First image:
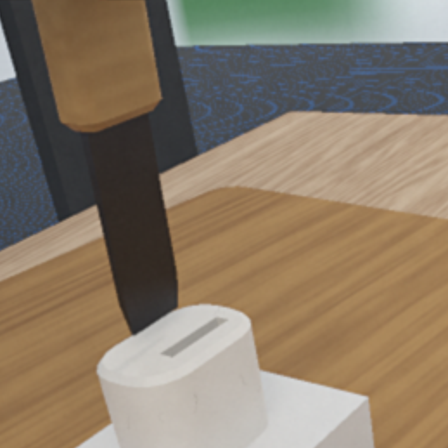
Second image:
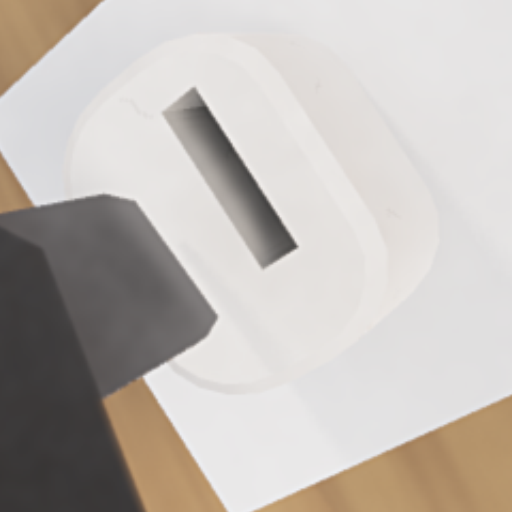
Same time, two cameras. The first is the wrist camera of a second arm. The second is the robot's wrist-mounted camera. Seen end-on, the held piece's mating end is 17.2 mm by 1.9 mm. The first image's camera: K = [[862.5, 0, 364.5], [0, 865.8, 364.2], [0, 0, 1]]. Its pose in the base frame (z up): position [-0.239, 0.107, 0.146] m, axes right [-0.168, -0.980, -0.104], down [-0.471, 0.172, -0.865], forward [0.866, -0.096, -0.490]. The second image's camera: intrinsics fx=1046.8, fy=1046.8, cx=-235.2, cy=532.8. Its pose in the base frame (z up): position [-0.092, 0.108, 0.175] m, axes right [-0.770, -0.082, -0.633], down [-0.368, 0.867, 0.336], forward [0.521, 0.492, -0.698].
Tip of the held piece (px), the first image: (155, 321)
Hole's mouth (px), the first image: (195, 336)
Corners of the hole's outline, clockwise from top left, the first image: (159, 354), (216, 316), (229, 319), (172, 357)
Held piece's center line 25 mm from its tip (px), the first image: (134, 216)
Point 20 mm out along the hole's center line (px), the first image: (176, 254)
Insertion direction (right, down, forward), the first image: [0.10, 0.87, 0.49]
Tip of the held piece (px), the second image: (173, 261)
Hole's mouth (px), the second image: (228, 178)
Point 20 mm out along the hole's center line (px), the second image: (155, 201)
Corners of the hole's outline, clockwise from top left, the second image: (160, 112), (194, 85), (299, 247), (262, 270)
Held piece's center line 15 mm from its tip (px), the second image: (121, 280)
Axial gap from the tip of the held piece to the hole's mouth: 4.5 mm
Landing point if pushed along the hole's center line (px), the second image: (188, 254)
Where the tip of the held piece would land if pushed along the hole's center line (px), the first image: (160, 338)

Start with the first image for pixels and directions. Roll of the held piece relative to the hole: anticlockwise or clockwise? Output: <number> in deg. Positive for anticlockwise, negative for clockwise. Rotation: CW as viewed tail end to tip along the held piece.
+3.0

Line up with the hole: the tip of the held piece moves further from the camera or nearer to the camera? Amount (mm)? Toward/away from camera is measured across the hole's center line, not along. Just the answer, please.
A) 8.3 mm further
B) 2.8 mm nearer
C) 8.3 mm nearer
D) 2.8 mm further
B

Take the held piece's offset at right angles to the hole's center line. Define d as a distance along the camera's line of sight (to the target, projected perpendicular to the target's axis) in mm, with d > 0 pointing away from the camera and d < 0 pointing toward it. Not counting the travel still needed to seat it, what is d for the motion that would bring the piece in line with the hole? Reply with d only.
-2.8

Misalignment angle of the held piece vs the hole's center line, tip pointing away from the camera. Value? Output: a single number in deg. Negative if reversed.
+2.1

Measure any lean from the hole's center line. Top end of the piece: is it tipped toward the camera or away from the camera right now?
toward

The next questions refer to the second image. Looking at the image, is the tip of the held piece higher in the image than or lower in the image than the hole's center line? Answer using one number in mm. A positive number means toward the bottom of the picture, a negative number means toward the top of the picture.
+5.9

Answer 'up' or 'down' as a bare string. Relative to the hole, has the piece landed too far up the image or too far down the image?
down
